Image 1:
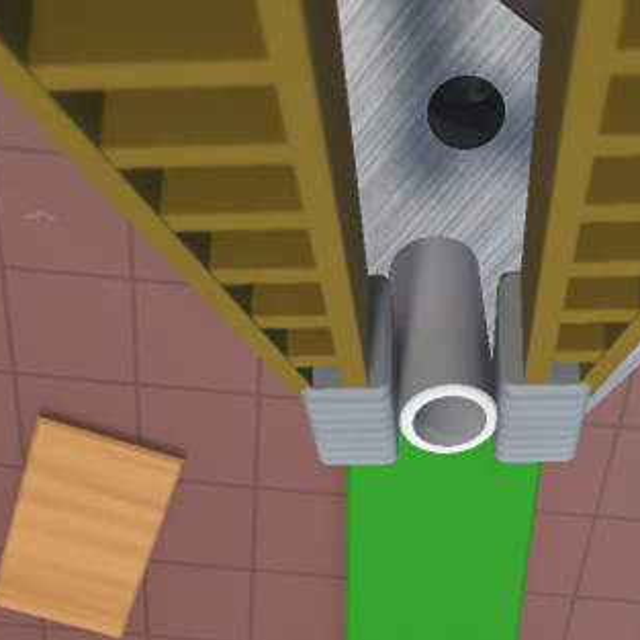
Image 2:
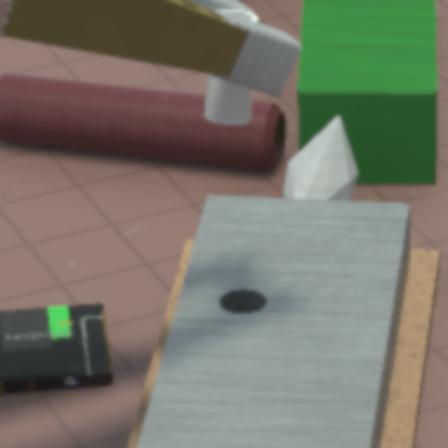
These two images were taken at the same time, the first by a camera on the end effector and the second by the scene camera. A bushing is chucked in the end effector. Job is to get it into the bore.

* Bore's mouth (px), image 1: [466, 113]
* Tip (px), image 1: [433, 271]
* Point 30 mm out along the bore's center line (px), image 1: [471, 246]
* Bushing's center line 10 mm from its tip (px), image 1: [441, 349]
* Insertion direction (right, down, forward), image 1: [0.03, -0.66, 0.75]
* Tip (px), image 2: [227, 117]
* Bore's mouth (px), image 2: [243, 301]
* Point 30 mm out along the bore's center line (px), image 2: [237, 158]
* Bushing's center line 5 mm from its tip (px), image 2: [229, 90]
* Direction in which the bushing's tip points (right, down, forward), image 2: [-0.12, 0.87, 0.47]
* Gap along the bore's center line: 40.9 mm
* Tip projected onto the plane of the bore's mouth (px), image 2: [236, 316]
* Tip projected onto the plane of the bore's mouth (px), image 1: [433, 82]
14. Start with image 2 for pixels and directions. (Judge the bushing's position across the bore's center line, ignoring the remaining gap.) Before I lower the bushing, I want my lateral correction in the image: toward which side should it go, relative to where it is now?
The right.
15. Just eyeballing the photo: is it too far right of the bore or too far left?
It's too far left.
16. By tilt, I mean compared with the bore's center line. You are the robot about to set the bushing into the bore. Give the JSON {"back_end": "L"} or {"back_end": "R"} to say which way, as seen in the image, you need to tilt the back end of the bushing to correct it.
{"back_end": "L"}
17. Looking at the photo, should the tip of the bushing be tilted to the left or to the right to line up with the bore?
To the right.
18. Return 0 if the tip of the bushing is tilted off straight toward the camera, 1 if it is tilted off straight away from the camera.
0
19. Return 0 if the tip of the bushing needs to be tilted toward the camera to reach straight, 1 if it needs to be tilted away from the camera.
1
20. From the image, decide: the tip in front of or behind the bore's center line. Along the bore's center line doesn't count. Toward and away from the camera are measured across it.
In front
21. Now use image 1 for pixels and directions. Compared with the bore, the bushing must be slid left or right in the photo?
Right
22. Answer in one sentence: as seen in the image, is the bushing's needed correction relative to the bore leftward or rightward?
Its needed correction is rightward.
